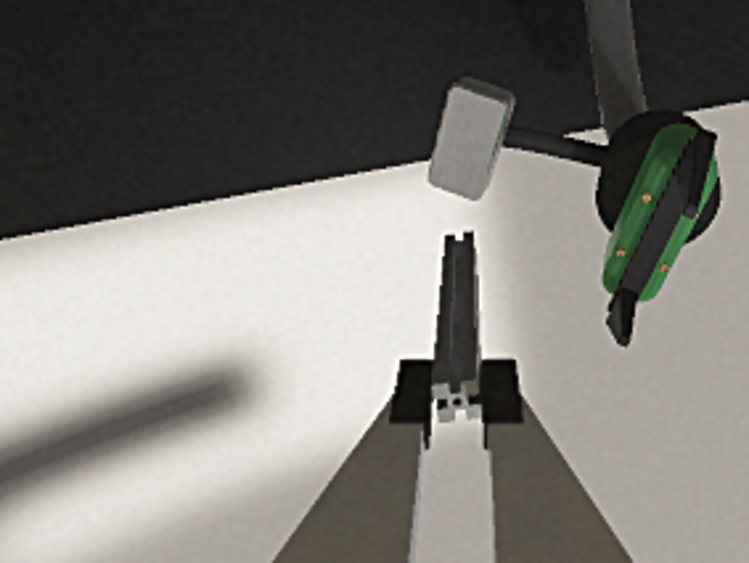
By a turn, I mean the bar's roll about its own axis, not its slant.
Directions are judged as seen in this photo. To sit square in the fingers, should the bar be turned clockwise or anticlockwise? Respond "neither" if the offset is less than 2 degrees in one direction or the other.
Clockwise

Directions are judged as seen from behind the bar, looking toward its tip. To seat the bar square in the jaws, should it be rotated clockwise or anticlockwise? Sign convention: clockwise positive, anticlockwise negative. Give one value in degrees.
9
